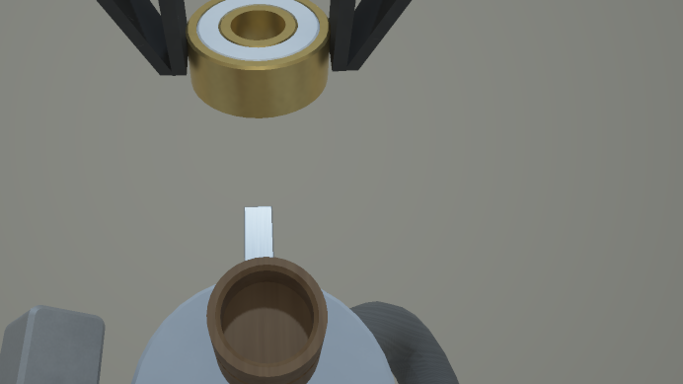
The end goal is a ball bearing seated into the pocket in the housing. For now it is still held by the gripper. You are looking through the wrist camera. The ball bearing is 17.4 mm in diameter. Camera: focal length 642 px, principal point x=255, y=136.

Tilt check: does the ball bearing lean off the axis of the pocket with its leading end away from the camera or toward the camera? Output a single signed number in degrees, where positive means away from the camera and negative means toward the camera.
-15

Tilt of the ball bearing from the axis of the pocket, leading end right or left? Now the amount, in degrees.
0°

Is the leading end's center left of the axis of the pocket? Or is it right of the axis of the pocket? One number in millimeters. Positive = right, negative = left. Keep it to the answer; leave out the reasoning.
-0.3

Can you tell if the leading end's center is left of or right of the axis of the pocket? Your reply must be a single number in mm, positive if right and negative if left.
-0.3

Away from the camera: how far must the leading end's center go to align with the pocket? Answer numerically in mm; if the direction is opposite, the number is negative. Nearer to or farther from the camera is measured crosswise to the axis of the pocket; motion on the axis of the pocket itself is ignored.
-13.6

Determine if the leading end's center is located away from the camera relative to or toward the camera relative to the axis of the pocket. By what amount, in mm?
13.6 mm away

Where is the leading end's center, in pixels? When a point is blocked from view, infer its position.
x=259, y=73

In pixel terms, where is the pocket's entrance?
x=266, y=313

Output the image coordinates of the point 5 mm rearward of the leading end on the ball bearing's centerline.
x=258, y=40

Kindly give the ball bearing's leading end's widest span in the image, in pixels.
137

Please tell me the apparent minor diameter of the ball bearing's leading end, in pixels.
82

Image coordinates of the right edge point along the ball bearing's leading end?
x=327, y=72

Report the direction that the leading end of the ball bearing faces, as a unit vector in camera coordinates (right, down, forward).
[0.02, 0.74, 0.67]

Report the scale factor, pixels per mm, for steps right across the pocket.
5.3

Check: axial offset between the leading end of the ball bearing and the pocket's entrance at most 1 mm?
no

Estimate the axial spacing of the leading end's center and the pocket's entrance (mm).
55.2

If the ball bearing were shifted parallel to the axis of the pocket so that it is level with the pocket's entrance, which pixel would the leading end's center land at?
x=263, y=246

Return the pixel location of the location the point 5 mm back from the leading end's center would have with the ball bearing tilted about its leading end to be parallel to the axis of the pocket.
x=258, y=47

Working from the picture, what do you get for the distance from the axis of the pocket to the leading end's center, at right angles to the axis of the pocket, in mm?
13.6
